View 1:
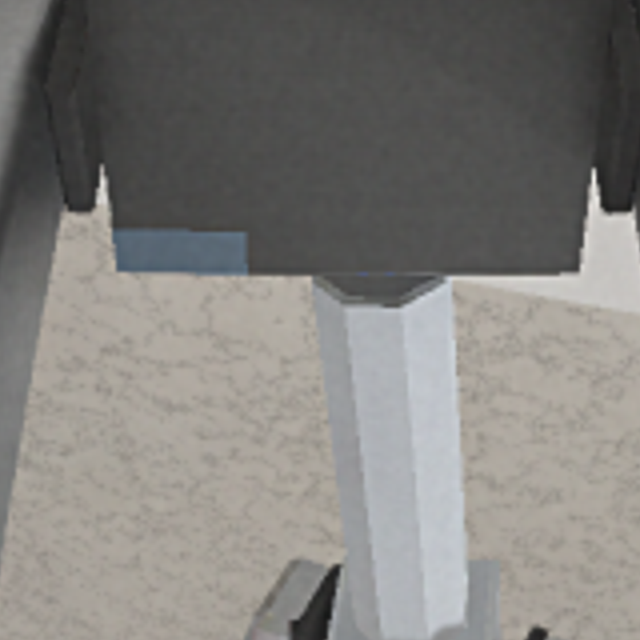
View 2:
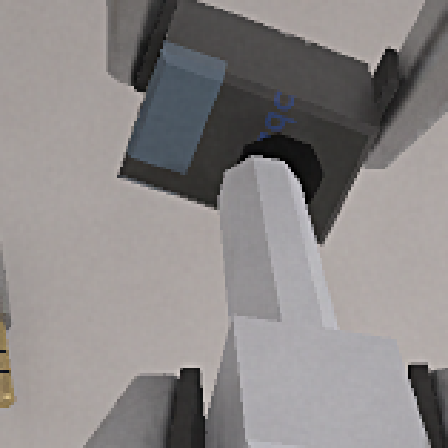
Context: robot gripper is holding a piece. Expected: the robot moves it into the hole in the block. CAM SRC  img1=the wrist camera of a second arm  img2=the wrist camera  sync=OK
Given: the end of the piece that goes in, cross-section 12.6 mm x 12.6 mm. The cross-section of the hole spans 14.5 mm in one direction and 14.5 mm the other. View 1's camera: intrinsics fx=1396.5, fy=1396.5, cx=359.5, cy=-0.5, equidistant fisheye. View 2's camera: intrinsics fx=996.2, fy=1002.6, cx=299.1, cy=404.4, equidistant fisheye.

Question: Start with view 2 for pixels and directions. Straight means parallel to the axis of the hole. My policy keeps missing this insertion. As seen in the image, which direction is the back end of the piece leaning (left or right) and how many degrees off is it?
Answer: Right, 6 degrees

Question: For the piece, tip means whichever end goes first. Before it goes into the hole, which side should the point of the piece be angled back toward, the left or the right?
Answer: It should be angled back toward the right.

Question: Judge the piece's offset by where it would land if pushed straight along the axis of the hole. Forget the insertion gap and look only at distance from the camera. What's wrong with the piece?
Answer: Too close to the camera.

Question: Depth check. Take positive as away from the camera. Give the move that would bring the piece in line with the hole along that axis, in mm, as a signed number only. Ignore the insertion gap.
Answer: +1.2

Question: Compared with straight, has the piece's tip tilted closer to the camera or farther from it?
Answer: Farther from the camera.

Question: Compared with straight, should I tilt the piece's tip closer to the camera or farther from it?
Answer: Closer to the camera.
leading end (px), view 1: [380, 260]
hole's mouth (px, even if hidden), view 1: [418, 187]
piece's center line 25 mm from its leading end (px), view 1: [397, 452]
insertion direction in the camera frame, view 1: [0.01, -0.87, -0.49]
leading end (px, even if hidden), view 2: [259, 191]
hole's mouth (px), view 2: [278, 174]
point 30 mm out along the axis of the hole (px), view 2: [275, 272]
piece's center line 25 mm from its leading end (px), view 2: [273, 272]
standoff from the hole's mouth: 8.5 mm
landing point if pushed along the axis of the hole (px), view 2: [260, 167]
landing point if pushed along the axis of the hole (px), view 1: [382, 188]
